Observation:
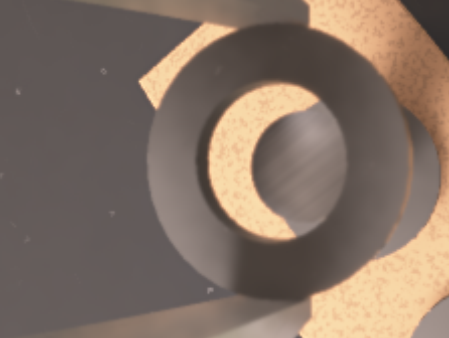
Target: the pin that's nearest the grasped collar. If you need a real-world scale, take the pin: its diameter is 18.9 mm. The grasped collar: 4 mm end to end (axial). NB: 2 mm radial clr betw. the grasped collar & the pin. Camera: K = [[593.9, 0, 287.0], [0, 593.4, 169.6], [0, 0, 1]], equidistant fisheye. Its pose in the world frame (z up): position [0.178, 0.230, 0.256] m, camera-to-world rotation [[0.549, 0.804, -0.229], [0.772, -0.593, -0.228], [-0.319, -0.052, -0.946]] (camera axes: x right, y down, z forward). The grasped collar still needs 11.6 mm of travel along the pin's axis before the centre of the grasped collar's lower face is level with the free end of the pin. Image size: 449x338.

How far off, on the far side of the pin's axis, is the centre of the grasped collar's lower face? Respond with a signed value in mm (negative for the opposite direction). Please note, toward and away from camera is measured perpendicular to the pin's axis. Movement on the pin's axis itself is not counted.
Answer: +0.3

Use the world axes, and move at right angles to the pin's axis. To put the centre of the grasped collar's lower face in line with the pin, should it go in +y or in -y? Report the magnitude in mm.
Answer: +y, 0.2 mm

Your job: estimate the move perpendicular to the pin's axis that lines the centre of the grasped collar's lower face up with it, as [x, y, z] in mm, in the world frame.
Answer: [0.2, 0.2, 0.0]

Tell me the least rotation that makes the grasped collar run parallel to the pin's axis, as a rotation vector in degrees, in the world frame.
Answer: [-2, -3, 0]

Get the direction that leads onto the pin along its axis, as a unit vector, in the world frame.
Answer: [0.00, 0.00, -1.00]

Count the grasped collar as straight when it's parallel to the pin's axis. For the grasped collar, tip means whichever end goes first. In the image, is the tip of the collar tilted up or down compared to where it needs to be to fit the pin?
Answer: up

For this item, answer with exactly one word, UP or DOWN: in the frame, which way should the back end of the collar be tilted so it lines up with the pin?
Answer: UP

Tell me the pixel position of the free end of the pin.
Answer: [303, 166]

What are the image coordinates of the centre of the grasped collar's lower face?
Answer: [278, 161]

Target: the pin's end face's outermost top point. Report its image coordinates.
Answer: [313, 111]

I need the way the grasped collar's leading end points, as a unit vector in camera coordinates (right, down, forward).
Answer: [0.32, -0.02, 0.95]

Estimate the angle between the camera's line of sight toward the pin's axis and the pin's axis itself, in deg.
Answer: 17°

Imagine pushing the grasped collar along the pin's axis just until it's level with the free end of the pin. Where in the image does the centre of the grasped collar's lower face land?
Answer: [301, 166]
